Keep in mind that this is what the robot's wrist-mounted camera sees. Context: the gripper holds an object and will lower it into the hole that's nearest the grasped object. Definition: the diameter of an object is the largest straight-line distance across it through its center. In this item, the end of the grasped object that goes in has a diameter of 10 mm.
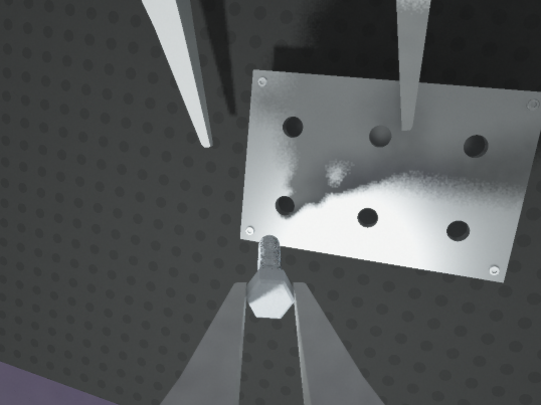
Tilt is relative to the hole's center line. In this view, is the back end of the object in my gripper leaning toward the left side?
No

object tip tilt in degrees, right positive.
-15

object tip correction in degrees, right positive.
15

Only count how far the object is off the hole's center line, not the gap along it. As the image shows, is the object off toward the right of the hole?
No

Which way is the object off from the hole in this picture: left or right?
left

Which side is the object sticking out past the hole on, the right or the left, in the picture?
left

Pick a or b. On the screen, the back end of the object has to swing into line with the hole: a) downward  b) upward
b

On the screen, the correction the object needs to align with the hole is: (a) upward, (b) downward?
(a) upward
